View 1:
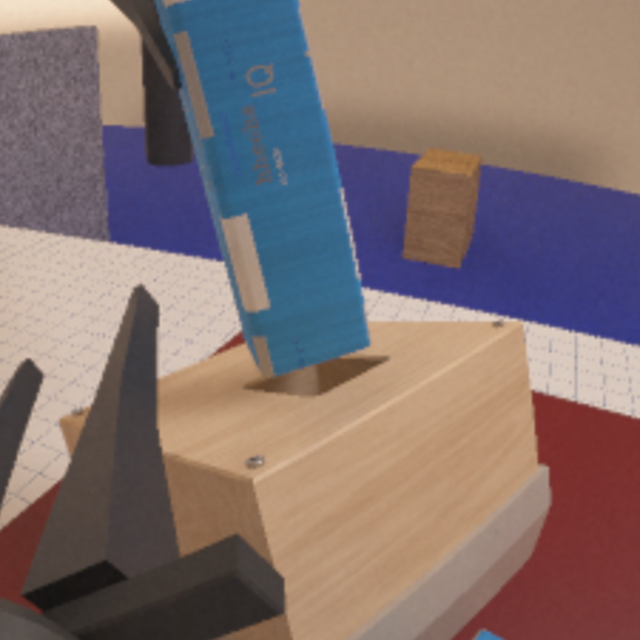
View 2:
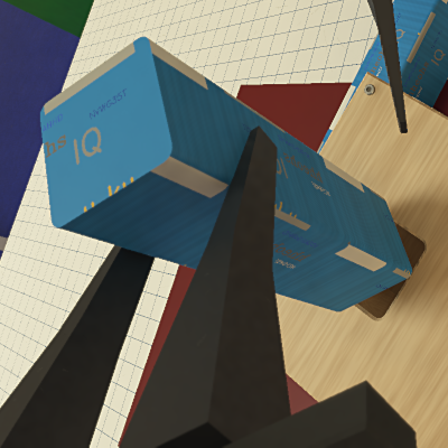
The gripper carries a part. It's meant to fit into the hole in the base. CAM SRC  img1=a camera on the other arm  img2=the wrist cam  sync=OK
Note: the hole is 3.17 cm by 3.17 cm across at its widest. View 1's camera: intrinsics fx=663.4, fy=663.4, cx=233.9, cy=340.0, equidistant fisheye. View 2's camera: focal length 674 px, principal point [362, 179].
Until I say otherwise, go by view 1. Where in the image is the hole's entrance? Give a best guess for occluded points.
[315, 372]
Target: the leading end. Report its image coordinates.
[305, 342]
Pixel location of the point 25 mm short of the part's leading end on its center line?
[286, 260]
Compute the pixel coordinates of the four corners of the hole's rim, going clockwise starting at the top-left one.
[241, 387], [316, 353], [391, 357], [315, 396]
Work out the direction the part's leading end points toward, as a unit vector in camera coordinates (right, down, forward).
[0.24, 0.90, 0.37]
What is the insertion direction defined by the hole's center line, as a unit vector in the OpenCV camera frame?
[0.23, 0.95, 0.20]
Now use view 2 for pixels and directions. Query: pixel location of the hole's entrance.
[368, 258]
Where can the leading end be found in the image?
[359, 253]
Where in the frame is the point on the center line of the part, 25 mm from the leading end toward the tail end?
[323, 236]
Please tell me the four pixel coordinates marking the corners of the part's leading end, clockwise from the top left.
[309, 234], [383, 194], [414, 274], [334, 314]
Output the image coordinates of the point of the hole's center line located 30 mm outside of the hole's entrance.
[329, 254]
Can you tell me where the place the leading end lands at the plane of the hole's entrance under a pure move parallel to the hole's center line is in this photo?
[370, 255]
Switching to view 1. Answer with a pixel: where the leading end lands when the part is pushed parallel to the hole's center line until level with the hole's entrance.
[312, 374]
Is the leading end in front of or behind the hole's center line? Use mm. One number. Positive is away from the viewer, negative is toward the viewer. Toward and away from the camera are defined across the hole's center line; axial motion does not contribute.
-0.9
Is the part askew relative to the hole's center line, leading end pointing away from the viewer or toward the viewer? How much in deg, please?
10° away
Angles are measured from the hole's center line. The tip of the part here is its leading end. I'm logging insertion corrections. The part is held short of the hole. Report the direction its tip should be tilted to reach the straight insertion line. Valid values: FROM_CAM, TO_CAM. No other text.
TO_CAM
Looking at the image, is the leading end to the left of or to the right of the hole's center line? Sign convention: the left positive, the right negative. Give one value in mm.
1.1
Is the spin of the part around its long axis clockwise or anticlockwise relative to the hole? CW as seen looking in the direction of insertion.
Clockwise
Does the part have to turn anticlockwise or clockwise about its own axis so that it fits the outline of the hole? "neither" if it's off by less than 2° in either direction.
Anticlockwise
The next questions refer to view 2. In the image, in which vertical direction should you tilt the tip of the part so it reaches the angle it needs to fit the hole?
Up
